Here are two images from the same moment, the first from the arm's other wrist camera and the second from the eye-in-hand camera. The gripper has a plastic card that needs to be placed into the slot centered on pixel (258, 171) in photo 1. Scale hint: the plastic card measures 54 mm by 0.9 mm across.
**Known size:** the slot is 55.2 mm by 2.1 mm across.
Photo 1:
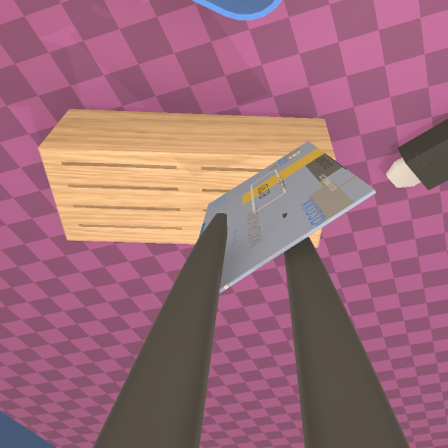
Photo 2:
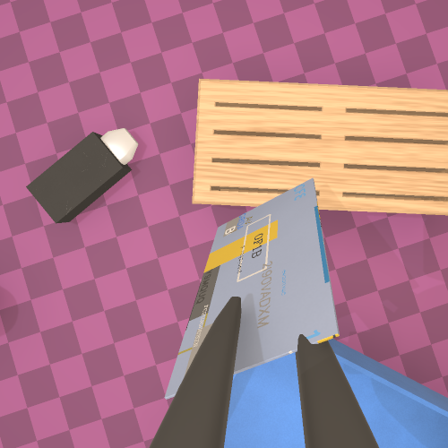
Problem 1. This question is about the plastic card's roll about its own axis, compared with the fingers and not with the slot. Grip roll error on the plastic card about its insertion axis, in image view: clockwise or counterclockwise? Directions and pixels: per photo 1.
counterclockwise

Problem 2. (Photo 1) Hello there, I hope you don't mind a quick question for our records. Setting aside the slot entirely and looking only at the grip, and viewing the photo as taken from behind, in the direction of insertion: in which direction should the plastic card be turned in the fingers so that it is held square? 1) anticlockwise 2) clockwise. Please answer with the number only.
2

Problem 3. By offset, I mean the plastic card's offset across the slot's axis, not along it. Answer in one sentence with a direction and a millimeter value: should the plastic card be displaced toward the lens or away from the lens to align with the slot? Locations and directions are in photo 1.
It should be displaced 7 mm away from the lens.

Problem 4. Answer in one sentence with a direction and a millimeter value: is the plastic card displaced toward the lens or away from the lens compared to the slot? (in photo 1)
It is displaced 7 mm toward the lens.

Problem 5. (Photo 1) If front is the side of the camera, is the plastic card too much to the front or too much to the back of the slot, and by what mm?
Too much to the front, 7 mm.

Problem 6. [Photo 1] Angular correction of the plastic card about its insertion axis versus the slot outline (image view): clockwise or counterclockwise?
clockwise

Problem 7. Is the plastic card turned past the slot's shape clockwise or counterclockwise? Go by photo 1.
counterclockwise

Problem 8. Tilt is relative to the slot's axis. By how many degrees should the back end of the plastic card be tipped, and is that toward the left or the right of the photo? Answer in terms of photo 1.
3°, toward the left.

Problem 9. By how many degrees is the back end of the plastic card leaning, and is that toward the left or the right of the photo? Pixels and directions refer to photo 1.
3°, toward the right.

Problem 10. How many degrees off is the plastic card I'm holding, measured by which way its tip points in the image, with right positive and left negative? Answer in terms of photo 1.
-3°

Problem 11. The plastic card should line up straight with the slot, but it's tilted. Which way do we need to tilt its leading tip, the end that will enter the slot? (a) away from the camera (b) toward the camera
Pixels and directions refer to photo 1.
b

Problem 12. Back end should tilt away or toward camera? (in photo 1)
away

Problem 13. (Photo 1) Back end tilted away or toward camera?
toward
